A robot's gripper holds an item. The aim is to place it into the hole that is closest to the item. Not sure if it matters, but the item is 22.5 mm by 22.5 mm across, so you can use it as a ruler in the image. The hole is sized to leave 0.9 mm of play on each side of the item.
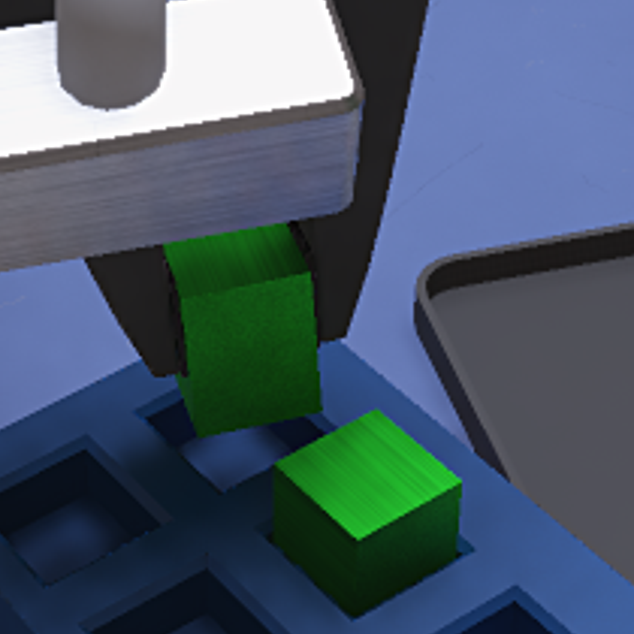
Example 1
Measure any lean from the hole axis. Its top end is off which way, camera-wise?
Away from the camera.
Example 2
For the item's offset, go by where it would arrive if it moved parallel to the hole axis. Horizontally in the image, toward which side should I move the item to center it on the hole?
The left.
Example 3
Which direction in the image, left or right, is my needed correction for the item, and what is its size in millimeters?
Left, 2.0 mm
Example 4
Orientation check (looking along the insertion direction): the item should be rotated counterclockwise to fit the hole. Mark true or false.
True
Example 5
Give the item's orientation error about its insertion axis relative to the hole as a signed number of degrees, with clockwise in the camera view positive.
23°
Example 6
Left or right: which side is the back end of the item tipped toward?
Left
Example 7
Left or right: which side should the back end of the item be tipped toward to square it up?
Right
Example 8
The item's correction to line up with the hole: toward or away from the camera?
Away
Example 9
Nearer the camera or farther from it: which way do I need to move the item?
Farther from it.
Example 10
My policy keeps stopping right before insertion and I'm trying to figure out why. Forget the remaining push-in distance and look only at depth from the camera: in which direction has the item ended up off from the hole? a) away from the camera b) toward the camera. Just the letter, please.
b
